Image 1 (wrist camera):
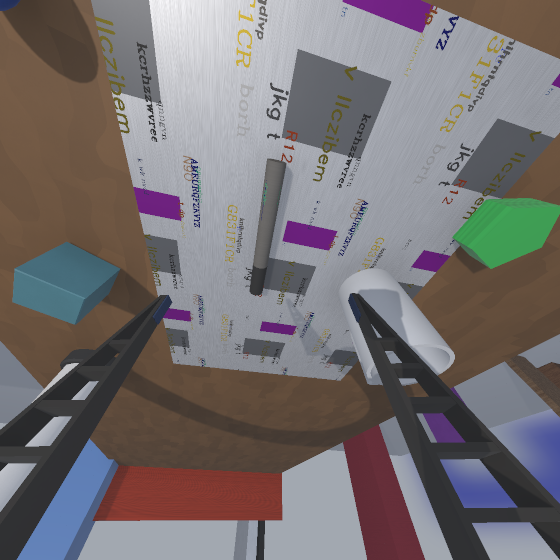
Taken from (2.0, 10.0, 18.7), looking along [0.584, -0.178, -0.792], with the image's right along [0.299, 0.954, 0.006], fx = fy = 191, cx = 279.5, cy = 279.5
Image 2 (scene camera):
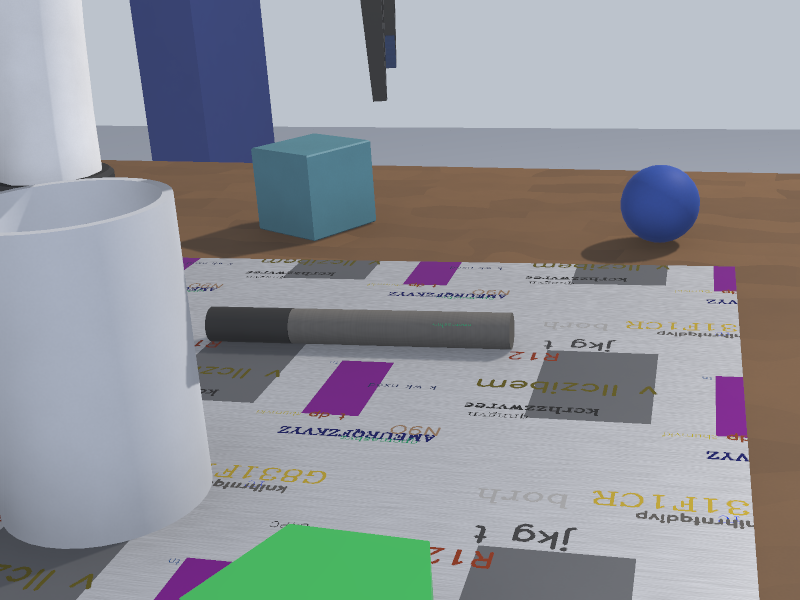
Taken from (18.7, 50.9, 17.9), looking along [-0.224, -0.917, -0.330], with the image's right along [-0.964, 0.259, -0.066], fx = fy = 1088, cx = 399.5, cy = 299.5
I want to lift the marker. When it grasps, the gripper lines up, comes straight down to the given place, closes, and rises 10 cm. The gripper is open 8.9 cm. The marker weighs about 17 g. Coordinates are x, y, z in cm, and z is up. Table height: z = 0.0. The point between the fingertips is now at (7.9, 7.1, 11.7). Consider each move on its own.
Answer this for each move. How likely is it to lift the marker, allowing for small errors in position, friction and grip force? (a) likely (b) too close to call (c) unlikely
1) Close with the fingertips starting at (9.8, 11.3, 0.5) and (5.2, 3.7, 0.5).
a
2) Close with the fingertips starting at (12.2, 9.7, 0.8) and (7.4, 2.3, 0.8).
a
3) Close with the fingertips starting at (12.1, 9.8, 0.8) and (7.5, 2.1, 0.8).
a
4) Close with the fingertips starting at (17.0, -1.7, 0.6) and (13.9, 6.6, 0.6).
c
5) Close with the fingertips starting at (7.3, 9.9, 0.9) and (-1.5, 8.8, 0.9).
c
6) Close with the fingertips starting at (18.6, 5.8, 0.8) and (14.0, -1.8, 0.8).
c
